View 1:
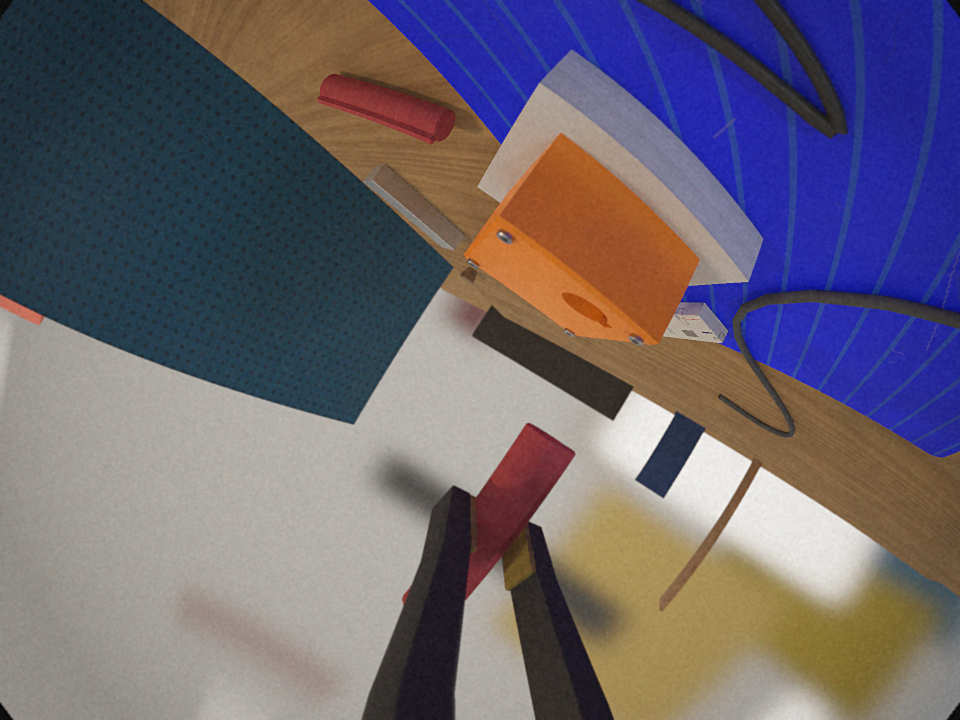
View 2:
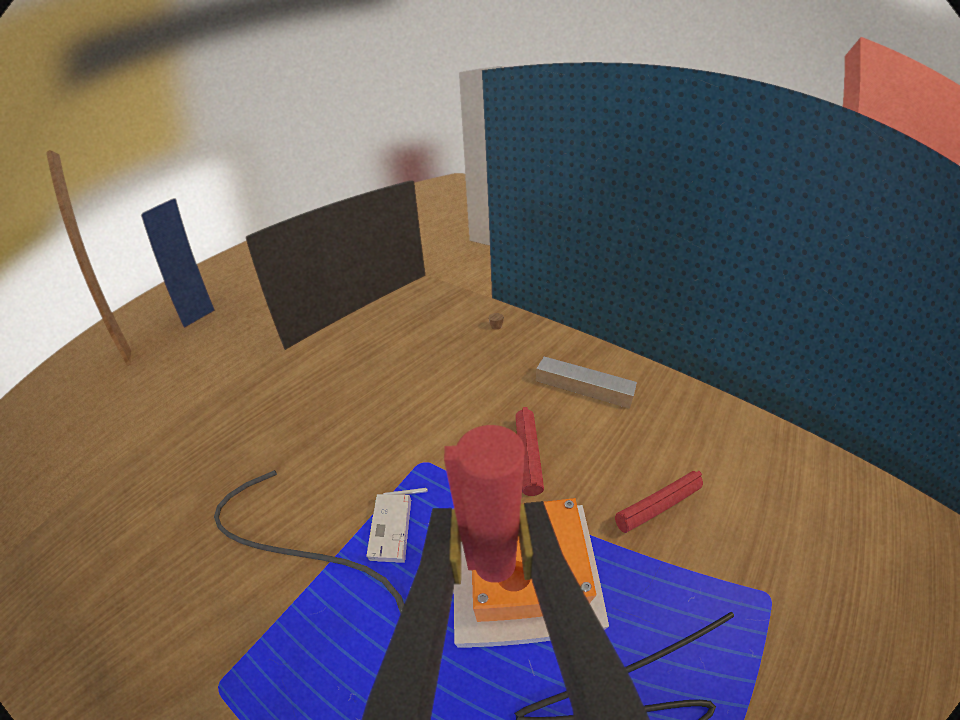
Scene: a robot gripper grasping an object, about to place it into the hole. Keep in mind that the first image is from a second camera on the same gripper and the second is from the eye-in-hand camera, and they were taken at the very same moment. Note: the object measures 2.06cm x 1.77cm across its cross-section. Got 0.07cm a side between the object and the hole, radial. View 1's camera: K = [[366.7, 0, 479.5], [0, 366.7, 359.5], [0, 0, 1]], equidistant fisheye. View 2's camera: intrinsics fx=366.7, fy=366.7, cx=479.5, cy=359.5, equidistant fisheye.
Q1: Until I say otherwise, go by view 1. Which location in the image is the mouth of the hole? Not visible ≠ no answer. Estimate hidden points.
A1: x=584, y=308
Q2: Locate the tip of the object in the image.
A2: x=549, y=435
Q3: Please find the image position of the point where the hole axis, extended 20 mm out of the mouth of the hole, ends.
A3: x=555, y=355
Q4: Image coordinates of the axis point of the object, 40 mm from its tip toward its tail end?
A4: x=484, y=528
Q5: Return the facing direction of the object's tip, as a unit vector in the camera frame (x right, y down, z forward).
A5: [0.54, -0.84, 0.01]
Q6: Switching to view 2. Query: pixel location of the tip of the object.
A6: x=495, y=564
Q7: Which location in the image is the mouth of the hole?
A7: x=513, y=575
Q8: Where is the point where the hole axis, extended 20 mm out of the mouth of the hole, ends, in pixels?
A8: x=515, y=563
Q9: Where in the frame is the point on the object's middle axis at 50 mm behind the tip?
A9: x=492, y=512
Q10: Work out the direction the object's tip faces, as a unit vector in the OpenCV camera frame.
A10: [0.05, 0.79, 0.61]
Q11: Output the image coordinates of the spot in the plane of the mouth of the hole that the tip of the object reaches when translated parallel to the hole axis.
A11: x=496, y=591
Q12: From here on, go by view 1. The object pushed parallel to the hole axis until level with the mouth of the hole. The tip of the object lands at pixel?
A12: x=617, y=325
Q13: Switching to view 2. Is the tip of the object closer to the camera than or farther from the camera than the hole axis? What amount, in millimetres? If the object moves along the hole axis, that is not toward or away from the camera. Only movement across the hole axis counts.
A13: Closer, 9.7 mm
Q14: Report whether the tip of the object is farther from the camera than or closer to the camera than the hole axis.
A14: Closer
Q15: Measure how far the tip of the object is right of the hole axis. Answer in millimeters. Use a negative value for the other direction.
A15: -9.3
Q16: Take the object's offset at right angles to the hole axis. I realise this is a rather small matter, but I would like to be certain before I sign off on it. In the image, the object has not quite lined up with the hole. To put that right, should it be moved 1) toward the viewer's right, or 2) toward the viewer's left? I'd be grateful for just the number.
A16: 1
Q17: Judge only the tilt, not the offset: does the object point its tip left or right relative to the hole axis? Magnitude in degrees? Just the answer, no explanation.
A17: 0°
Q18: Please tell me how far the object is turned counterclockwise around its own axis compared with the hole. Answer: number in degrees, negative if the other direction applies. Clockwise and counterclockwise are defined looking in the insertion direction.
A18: 0
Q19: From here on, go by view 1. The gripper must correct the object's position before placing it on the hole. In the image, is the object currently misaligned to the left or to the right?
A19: To the right
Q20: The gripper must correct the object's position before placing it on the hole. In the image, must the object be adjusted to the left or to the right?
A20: To the left
